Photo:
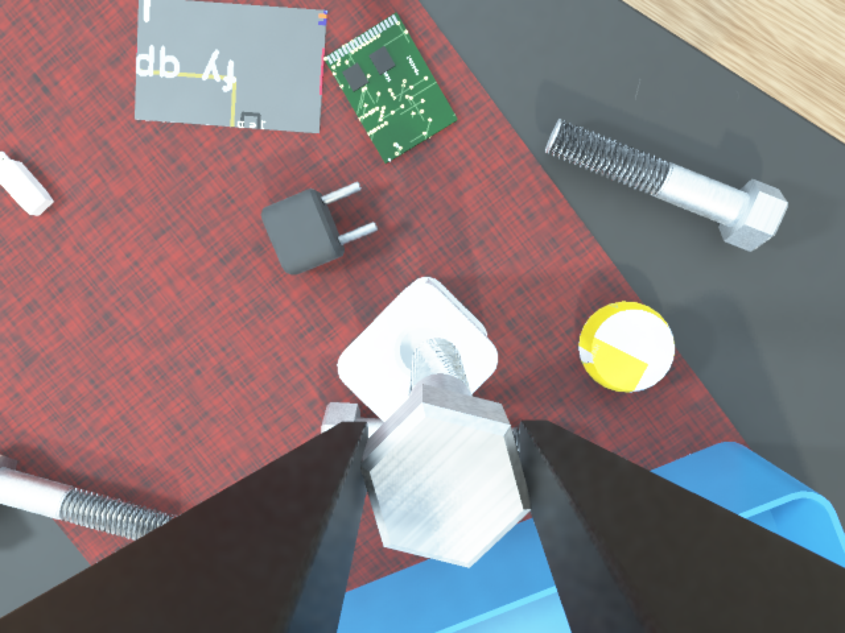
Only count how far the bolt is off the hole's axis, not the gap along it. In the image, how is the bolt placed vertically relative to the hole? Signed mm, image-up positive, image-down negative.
+1.5 mm

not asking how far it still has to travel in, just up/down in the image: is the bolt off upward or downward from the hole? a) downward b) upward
b

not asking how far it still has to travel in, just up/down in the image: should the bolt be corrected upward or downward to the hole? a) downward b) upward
a

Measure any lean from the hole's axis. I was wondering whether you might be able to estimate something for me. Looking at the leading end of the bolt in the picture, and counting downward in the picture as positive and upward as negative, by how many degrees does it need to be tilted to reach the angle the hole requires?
+2°

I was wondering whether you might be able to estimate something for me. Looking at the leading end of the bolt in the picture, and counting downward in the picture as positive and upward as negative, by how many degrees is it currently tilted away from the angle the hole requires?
-2°

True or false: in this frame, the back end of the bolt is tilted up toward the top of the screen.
False

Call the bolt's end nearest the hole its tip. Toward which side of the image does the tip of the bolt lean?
Left

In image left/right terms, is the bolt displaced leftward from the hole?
No

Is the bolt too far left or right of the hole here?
right

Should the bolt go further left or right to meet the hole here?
left
